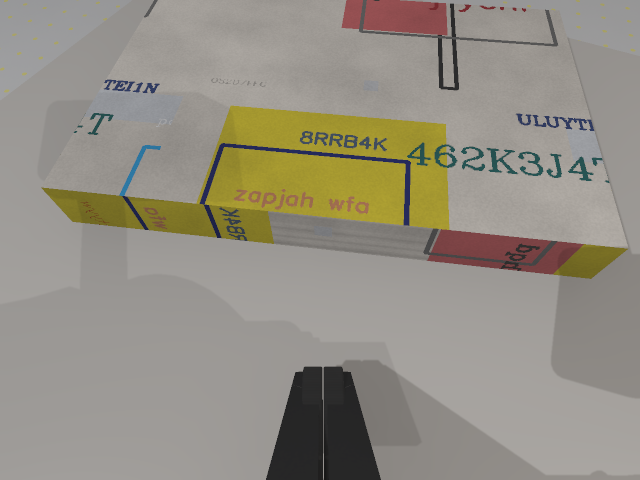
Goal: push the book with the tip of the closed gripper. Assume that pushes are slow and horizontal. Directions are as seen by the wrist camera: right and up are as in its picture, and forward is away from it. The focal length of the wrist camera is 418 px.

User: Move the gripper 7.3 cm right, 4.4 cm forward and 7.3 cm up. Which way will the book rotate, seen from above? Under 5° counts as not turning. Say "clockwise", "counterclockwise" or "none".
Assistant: counterclockwise
